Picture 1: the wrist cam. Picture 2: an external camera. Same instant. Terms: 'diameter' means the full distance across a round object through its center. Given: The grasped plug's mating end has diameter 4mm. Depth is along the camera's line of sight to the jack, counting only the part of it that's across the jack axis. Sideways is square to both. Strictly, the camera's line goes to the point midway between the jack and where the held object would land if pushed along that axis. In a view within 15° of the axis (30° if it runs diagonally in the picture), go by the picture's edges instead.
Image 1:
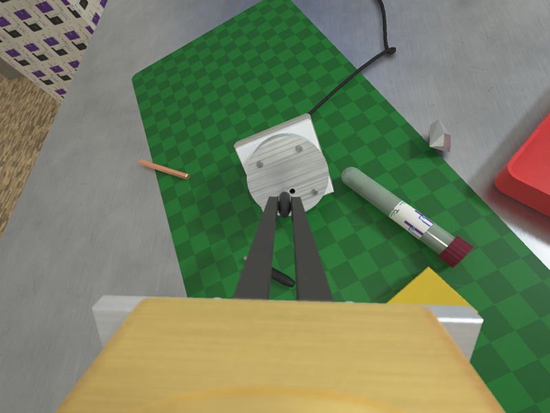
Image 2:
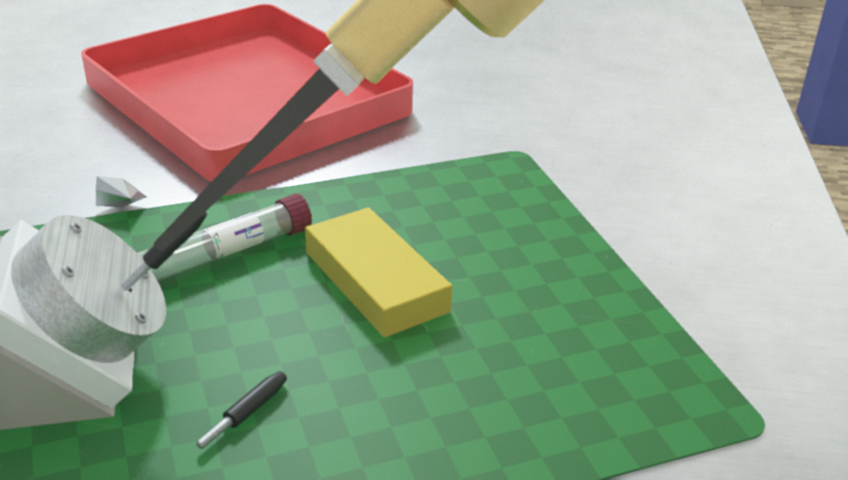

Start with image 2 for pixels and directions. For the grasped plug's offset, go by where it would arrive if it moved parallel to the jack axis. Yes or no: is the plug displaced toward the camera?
Yes
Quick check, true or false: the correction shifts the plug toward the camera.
False
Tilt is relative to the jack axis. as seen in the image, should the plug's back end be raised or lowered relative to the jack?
it should be lowered.
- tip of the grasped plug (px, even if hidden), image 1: [284, 190]
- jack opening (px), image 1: [292, 191]
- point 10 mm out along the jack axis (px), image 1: [293, 195]
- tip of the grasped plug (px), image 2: [124, 287]
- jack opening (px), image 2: [128, 288]
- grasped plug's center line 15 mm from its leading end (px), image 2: [146, 266]
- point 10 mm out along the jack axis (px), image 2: [143, 274]
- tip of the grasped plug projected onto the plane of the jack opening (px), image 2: [120, 290]
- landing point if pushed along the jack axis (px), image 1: [284, 189]
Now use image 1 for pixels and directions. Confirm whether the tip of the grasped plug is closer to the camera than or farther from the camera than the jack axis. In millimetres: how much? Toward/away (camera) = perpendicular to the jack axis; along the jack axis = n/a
2.8 mm closer
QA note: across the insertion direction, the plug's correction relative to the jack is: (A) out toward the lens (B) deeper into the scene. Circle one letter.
B
